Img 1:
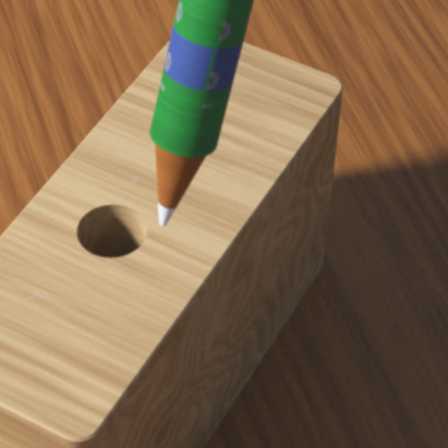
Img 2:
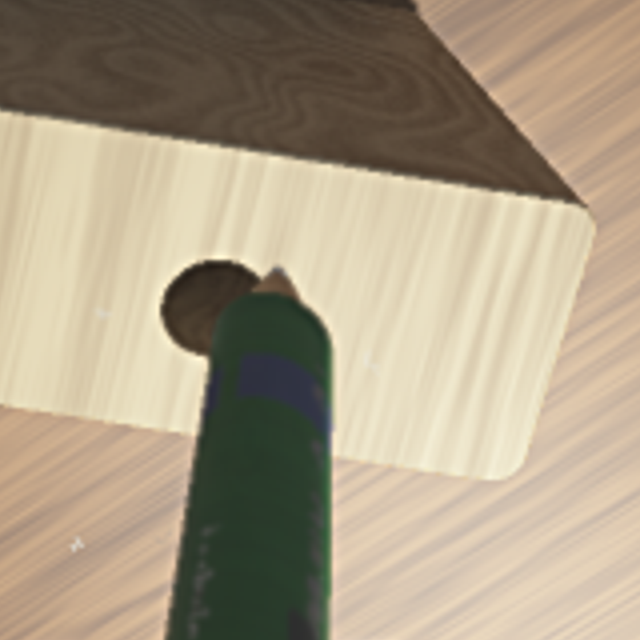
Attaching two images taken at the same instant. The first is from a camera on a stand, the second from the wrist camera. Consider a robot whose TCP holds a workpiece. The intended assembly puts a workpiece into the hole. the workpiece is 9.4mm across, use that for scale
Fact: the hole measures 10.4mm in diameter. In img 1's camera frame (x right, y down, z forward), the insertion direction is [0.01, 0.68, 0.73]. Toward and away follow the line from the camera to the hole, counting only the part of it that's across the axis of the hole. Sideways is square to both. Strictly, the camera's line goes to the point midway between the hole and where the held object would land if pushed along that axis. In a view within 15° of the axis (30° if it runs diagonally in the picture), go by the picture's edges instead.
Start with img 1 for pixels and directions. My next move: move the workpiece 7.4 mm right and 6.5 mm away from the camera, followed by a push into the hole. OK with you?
No. That move goes the wrong way. Tilt the workpiece's rear end 12.1 degrees left and 14.1 degrees towards the camera, pivoting on its leading end. Shift the workpiece 7.4 mm left and 6.5 mm away from the camera. Then slide it straight in.
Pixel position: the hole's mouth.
(111, 230)
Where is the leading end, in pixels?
(163, 224)
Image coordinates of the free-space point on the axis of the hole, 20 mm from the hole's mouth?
(106, 136)
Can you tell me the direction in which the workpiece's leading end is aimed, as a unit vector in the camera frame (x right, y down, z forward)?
[-0.19, 0.83, 0.52]
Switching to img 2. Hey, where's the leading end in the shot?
(279, 270)
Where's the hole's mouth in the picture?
(215, 308)
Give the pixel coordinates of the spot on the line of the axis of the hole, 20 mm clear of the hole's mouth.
(271, 447)
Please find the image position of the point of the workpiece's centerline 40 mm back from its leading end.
(256, 534)
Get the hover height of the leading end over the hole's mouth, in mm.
8.6 mm
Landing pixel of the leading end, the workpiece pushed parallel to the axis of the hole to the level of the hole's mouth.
(254, 219)
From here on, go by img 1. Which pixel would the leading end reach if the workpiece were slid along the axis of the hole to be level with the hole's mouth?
(163, 263)
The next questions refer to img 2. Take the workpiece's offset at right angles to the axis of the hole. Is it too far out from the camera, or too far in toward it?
Too far in toward the camera, 7.2 mm.
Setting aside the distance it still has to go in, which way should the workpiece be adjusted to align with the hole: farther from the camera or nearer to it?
Farther
